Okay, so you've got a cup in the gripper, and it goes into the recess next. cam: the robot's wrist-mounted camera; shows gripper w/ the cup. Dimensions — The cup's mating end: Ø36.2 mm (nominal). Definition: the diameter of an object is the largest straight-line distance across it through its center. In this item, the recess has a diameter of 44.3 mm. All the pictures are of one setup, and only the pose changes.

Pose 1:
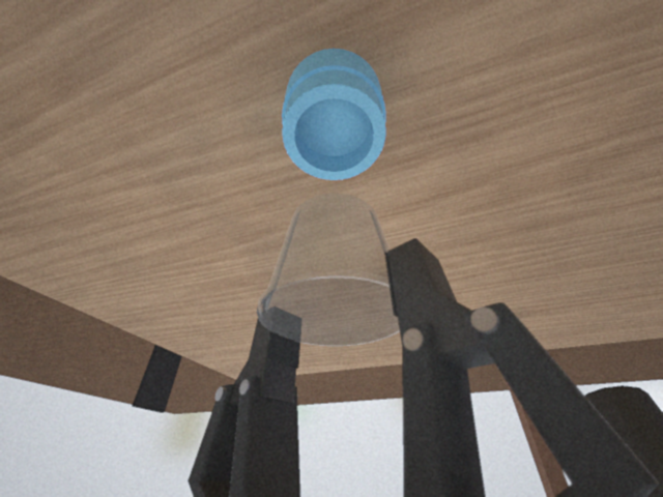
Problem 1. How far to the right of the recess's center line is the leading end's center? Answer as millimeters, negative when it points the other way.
0
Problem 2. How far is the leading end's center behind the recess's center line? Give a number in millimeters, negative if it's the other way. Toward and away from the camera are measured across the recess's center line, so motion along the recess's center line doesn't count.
0

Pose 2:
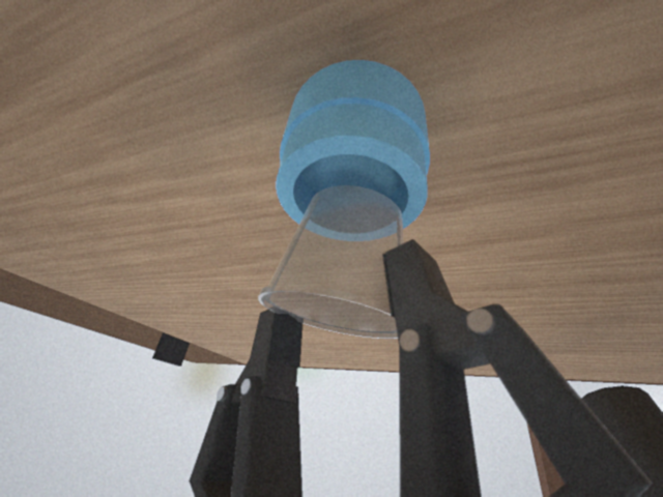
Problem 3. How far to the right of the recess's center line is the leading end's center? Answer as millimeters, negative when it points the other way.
3
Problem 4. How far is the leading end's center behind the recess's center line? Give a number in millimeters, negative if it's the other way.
4

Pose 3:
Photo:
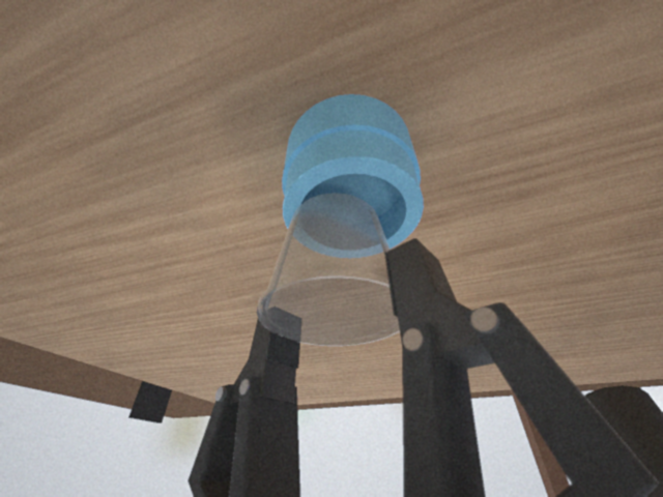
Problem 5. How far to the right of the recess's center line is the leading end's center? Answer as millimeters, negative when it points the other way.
-7
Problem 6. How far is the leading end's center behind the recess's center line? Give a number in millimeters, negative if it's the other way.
2

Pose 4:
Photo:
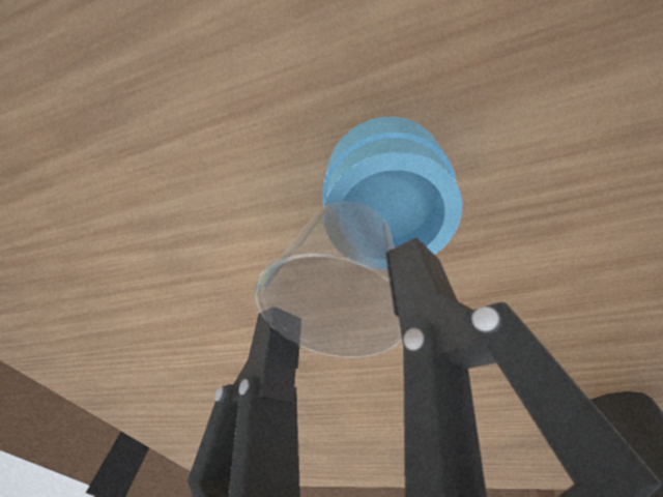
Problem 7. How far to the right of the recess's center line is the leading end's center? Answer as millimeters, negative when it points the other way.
-18
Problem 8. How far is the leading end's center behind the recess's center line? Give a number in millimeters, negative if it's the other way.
5

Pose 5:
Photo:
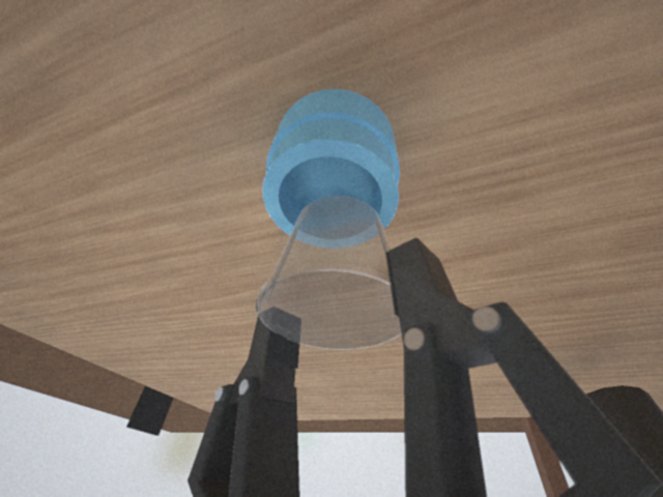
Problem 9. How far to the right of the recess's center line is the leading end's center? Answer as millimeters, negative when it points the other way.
5
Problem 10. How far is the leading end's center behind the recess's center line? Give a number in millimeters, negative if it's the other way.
6

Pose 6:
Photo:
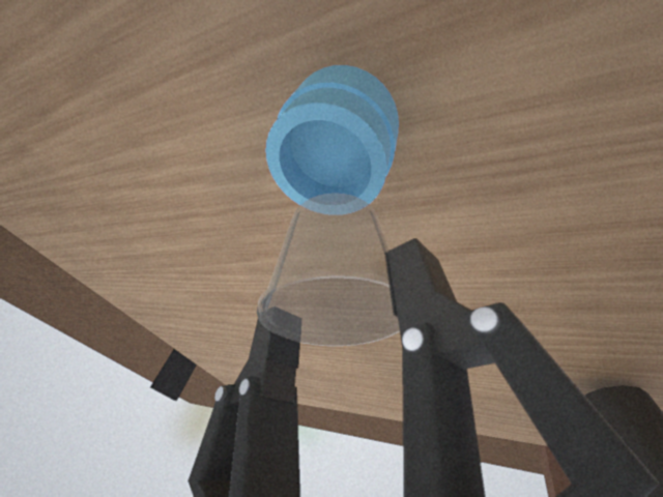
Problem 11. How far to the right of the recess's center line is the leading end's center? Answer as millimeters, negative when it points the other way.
14
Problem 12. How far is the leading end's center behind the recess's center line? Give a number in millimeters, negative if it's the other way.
5

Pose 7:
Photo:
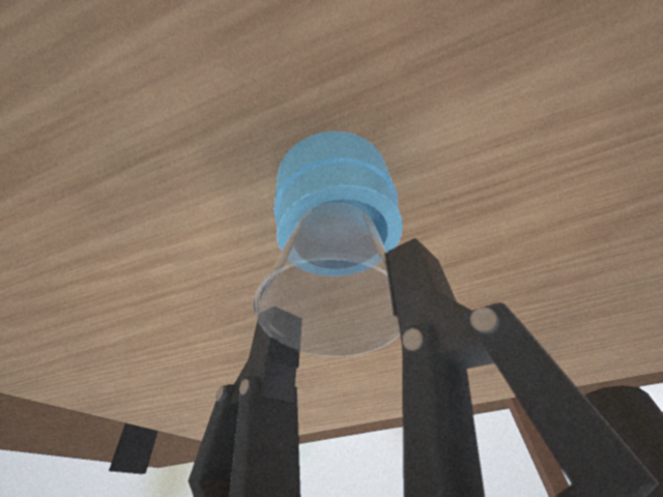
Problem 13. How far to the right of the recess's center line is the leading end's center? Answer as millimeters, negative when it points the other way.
-2
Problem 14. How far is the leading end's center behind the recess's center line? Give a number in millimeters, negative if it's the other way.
-6

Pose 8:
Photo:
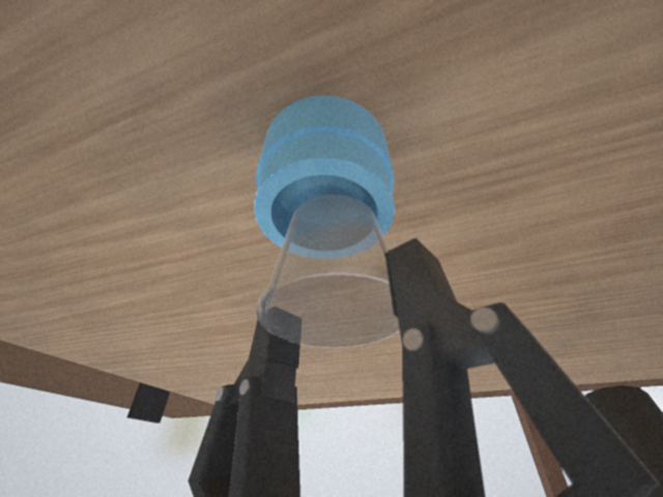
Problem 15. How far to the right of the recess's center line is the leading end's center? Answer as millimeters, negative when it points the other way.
4
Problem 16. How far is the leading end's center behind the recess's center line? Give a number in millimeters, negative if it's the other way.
3
